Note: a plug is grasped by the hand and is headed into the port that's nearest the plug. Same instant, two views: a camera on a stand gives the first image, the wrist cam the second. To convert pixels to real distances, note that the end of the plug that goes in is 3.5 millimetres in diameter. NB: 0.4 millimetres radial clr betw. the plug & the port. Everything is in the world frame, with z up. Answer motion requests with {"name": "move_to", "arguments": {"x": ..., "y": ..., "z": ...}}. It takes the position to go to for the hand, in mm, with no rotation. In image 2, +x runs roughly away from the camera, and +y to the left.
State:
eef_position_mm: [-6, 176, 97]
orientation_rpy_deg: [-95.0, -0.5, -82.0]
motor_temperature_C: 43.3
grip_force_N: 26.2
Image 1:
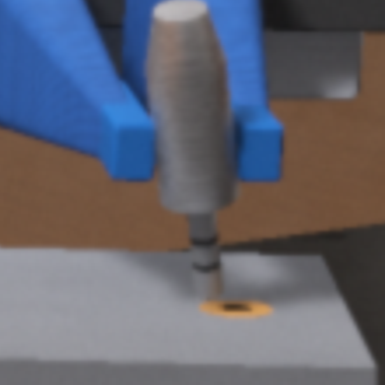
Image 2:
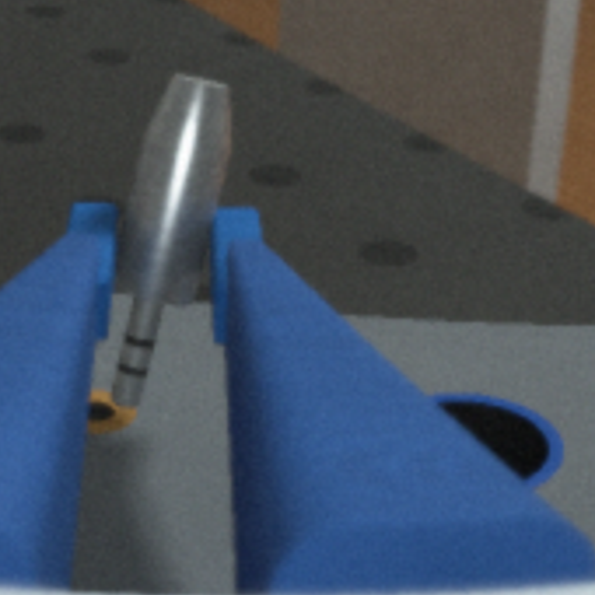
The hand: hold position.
{"name": "move_to", "arguments": {"x": -6, "y": 176, "z": 97}}
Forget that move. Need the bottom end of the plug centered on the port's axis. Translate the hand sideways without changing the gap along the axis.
{"name": "move_to", "arguments": {"x": -6, "y": 179, "z": 97}}
